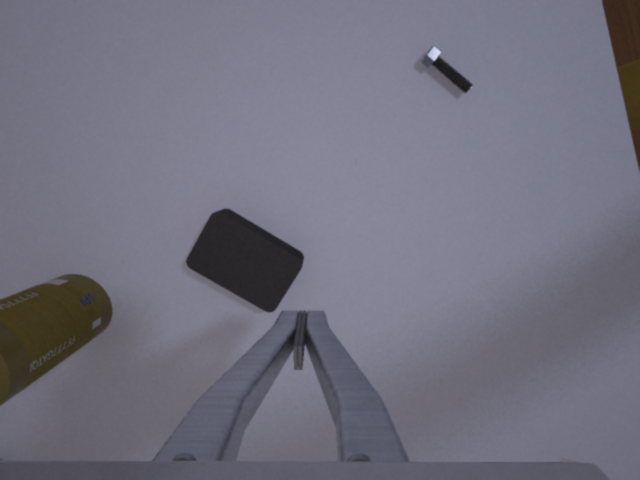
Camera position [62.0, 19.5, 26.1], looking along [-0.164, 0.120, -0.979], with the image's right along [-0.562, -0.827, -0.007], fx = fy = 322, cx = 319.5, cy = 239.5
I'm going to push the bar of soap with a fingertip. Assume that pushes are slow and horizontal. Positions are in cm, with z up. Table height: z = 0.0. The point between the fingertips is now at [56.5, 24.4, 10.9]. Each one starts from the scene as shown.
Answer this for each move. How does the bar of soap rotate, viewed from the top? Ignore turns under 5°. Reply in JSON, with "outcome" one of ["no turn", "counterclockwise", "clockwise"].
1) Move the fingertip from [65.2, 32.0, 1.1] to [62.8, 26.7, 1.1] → {"outcome": "clockwise"}
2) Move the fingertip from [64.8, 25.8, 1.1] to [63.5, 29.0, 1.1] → {"outcome": "counterclockwise"}
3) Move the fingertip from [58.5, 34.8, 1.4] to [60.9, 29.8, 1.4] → {"outcome": "clockwise"}
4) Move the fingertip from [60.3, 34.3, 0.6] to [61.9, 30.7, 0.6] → {"outcome": "clockwise"}
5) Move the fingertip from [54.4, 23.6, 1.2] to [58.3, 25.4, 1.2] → {"outcome": "counterclockwise"}
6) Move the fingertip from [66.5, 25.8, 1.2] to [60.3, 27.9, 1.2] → {"outcome": "counterclockwise"}
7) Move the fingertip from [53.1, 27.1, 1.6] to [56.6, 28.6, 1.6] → {"outcome": "clockwise"}
